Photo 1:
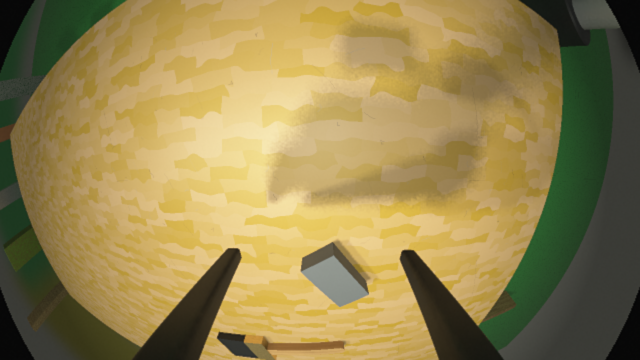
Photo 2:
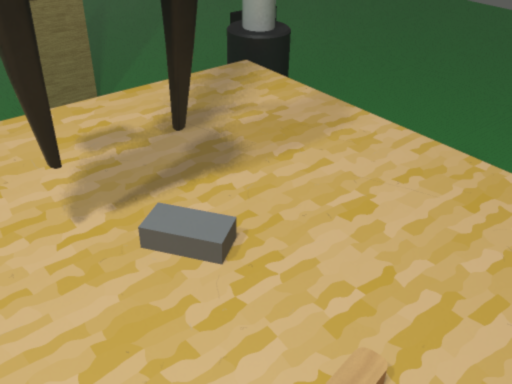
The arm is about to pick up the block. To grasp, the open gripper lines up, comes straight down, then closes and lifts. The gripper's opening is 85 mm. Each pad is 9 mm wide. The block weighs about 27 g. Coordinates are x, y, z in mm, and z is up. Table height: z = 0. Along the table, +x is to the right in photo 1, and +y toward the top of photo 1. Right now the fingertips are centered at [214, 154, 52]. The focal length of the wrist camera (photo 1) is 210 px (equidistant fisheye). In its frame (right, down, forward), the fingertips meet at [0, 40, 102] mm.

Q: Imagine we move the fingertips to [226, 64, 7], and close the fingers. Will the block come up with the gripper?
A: No.

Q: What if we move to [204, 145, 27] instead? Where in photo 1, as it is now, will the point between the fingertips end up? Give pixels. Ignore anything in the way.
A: [305, 242]

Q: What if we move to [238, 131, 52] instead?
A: [361, 286]

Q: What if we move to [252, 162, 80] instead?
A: [412, 282]

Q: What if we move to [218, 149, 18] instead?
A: [327, 230]
